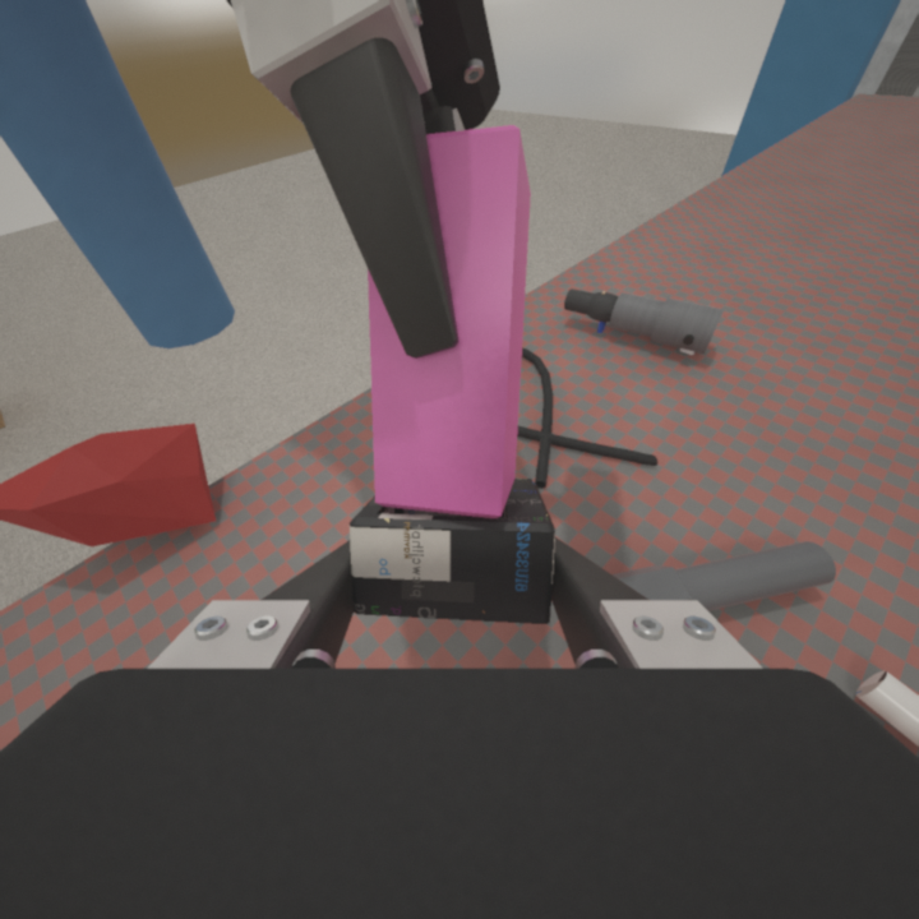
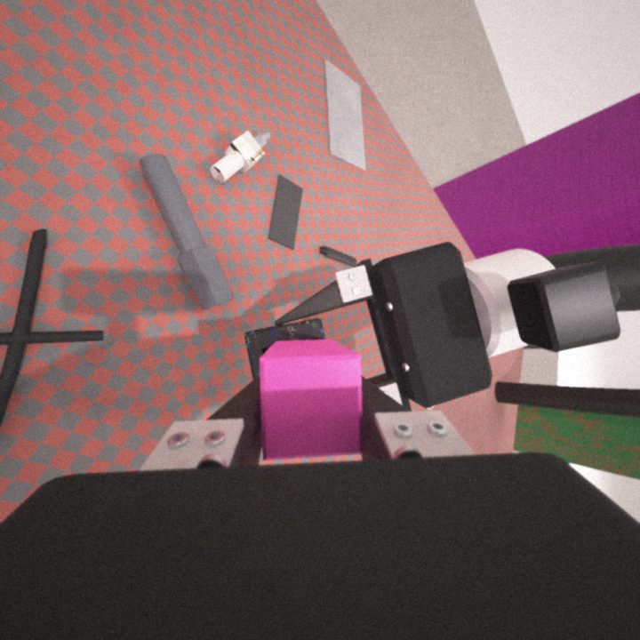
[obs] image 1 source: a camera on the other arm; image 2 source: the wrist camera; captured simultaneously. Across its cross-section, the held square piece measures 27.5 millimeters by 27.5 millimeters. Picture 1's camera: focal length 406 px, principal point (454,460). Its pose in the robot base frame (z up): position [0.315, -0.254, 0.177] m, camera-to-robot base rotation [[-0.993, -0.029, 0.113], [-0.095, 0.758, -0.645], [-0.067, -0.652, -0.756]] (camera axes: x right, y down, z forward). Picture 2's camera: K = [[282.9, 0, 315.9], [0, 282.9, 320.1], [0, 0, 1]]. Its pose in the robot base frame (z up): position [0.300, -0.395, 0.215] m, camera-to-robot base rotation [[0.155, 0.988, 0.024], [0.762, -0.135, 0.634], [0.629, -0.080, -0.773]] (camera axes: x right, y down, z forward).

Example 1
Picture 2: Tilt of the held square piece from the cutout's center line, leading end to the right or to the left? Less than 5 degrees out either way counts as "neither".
neither
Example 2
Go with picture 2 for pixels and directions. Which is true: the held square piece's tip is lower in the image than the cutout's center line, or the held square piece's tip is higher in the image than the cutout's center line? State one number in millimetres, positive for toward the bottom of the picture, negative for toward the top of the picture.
-2.5
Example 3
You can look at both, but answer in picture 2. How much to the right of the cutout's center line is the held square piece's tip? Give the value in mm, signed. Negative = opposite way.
+4.9
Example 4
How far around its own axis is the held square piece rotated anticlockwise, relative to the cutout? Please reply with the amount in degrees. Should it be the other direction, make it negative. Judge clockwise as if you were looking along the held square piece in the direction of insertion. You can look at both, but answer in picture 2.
-9
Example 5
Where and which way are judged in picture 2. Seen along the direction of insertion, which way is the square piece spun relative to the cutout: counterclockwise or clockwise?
It's spun clockwise.
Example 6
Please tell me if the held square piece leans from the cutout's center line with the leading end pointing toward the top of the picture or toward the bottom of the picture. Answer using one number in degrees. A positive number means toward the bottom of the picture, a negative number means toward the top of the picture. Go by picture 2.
+1
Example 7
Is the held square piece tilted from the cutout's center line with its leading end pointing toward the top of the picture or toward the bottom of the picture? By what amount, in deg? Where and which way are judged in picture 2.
1 degree down
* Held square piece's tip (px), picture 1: (451,493)
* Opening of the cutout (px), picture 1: (447,496)
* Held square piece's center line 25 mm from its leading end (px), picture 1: (453,389)
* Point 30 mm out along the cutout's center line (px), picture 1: (447,377)
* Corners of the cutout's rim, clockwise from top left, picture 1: (403,480), (503,483), (507,517), (376,513)
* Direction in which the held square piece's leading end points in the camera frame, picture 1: [-0.02, 0.97, 0.25]
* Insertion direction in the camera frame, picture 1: [0.00, 0.98, 0.20]
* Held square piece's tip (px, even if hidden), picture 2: (304,366)
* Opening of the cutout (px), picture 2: (294,370)
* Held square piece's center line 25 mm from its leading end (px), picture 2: (306,376)
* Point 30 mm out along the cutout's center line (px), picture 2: (291,385)
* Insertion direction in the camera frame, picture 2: [-0.03, -0.02, 1.00]
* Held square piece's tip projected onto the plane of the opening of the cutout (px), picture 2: (304,366)
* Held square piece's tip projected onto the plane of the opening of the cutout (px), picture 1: (451,503)
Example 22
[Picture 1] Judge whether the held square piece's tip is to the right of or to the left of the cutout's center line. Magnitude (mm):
1.0 mm right
